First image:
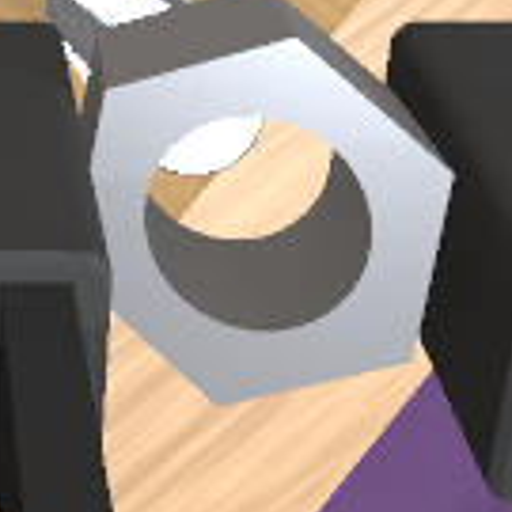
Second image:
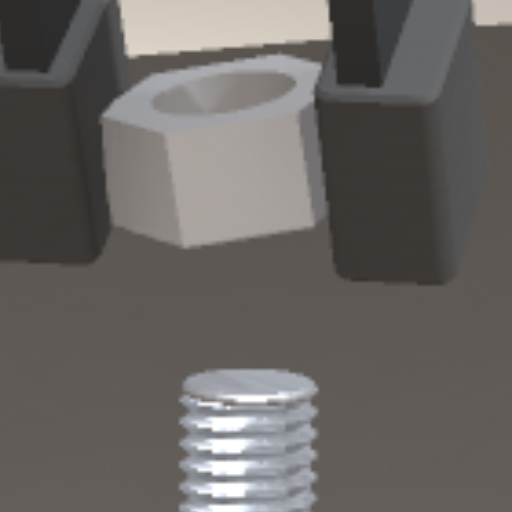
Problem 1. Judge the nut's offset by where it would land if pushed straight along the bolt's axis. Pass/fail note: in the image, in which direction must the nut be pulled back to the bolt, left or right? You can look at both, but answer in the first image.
Right

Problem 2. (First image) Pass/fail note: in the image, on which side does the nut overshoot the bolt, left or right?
Left

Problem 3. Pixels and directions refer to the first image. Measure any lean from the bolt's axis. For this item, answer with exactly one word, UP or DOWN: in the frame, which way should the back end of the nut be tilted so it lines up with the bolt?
UP

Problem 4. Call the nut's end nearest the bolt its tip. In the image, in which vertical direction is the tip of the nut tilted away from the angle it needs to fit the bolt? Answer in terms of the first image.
Up

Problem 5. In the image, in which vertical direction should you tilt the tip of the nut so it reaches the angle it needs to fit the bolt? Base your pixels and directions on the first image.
Down

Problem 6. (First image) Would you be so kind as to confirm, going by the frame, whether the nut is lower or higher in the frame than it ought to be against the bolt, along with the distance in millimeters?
Higher, 1 mm

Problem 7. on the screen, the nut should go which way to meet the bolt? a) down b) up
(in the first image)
a

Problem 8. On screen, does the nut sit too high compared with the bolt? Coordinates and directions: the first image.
Yes

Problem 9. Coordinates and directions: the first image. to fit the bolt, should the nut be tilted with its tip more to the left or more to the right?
left
